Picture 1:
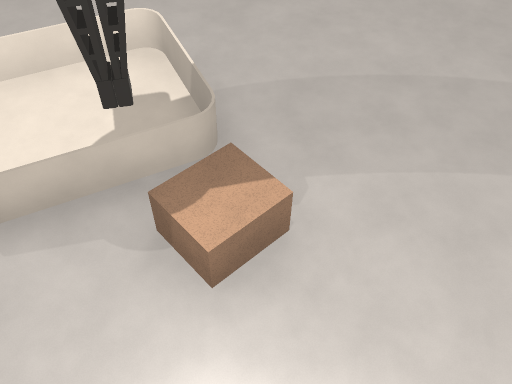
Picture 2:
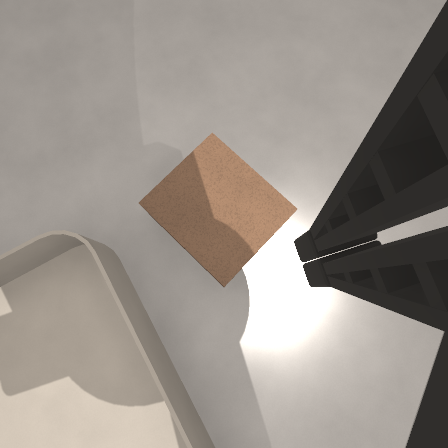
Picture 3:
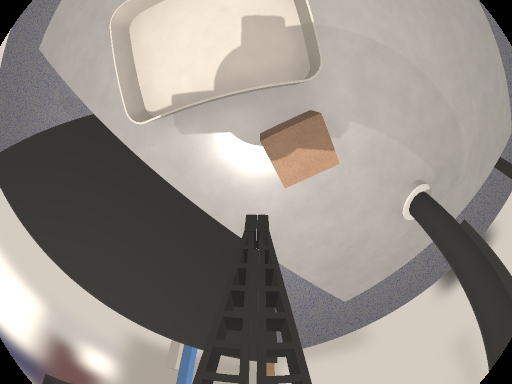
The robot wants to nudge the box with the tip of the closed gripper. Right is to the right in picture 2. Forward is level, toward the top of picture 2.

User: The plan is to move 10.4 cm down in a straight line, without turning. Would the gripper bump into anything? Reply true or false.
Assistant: false
